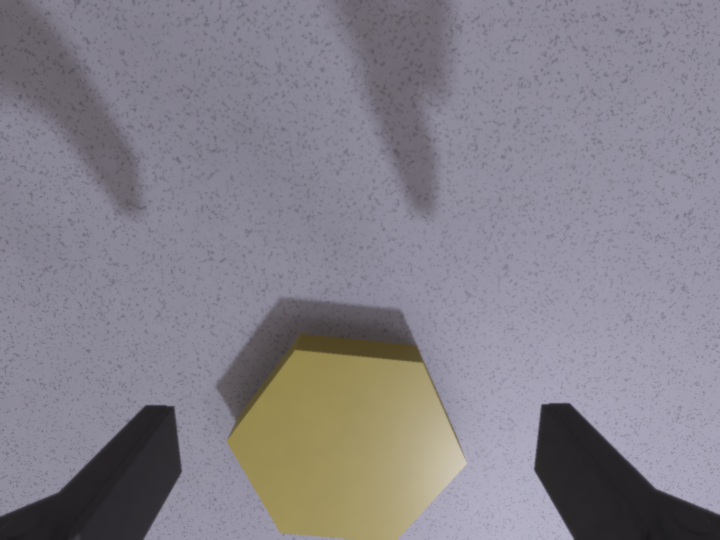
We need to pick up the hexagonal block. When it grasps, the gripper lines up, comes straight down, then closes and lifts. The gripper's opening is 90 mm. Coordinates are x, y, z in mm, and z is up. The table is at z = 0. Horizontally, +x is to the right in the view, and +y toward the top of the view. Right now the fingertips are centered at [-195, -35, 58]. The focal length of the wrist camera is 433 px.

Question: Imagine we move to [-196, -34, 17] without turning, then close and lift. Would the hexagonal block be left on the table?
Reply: Yes

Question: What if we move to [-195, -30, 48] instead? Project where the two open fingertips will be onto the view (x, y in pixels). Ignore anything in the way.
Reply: [192, 400] and [523, 399]

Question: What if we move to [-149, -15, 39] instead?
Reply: [359, 333] and [675, 332]

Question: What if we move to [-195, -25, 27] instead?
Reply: [215, 349] and [500, 348]
